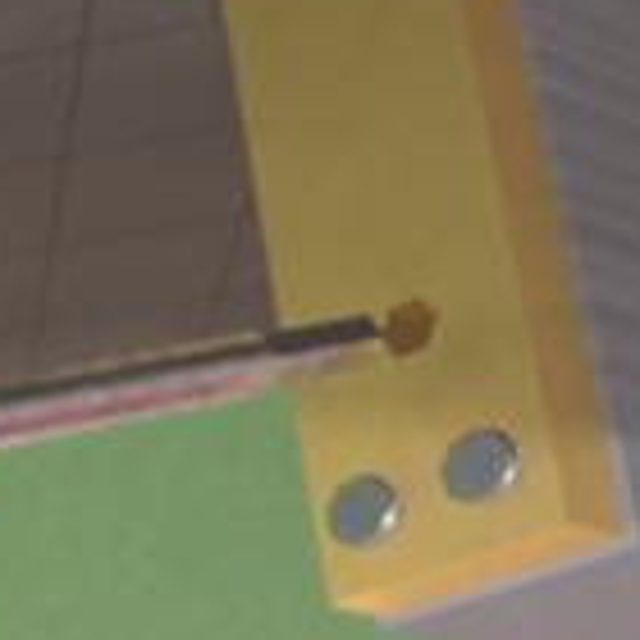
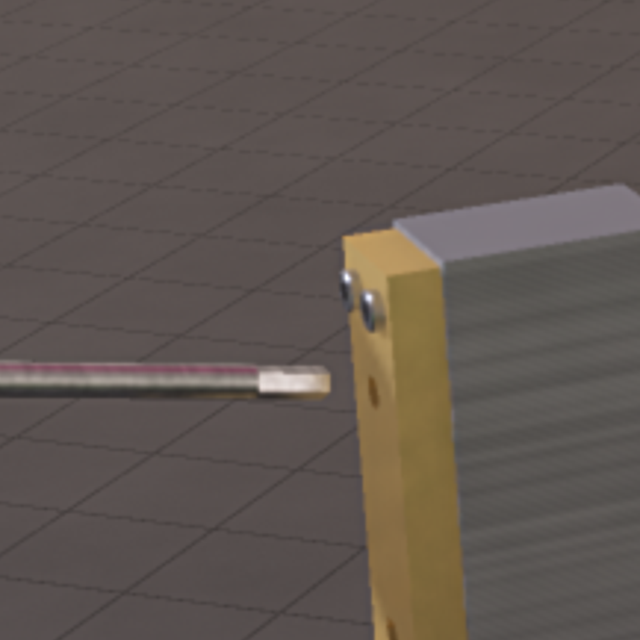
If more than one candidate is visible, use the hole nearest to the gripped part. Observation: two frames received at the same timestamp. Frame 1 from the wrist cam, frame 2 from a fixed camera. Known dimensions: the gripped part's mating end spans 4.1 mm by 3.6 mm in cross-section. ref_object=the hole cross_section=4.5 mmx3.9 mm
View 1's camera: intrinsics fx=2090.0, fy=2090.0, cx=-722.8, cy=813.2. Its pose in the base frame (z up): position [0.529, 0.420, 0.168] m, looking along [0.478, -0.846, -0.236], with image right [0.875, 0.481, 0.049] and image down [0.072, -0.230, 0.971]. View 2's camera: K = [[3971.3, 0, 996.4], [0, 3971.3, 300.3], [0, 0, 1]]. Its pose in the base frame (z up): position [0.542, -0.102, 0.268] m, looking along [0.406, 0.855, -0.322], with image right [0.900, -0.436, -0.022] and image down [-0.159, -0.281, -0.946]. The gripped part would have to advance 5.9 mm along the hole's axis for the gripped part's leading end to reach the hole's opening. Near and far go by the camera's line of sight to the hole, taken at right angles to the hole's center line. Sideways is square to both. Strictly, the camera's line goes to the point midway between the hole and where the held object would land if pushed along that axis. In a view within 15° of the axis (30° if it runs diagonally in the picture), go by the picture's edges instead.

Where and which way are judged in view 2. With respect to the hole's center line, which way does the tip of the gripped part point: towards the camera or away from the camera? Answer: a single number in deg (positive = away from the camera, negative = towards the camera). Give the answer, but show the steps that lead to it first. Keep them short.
If it were straight, the gripped part would be seen about 76° from end-on
It's seen about 59° from end-on
Its rear end leans 76 - 59 = 17° towards the camera, so its tip points away from the camera
Answer: 17
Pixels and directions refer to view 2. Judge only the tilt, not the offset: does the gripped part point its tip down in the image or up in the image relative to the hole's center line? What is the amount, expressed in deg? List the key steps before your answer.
Tip at (324, 383)
30 mm back along its center line: (98, 380)
If it were straight, that would be at (77, 425)
The difference has a component of 40.3 px up in the image
At about 8.57 px/mm, that's 40.3 / 8.57 = 4.7 mm
Its rear end leans asin(4.7 / 30) = 9° that way, so its tip points down in the image
Answer: down, 9°
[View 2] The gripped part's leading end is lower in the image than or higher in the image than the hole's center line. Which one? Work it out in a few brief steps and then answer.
Tip at (324, 383), hole at (373, 393)
Gap along the axis ≈ 5.9 mm
Pushed straight in, it lands at (371, 374)
Its miss has a component of 18.4 px up in the image
Scale that way ≈ 8.24 px/mm
Offset = 18.4 / 8.24 = 2.2 mm
Answer: higher
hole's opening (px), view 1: (408, 327)
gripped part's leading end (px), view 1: (363, 342)
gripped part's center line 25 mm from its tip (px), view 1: (78, 398)
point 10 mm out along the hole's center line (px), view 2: (293, 407)
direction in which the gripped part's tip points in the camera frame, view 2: [0.76, 0.02, 0.65]
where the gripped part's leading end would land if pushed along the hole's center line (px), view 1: (415, 357)
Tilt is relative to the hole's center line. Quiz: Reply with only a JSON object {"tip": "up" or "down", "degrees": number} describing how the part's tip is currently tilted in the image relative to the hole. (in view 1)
{"tip": "up", "degrees": 19}
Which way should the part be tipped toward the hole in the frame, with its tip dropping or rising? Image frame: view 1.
dropping
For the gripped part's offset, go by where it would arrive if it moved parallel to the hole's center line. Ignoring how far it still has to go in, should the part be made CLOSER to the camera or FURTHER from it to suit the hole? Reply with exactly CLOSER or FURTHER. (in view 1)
FURTHER
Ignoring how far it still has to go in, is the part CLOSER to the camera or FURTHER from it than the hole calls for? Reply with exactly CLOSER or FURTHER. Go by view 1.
CLOSER
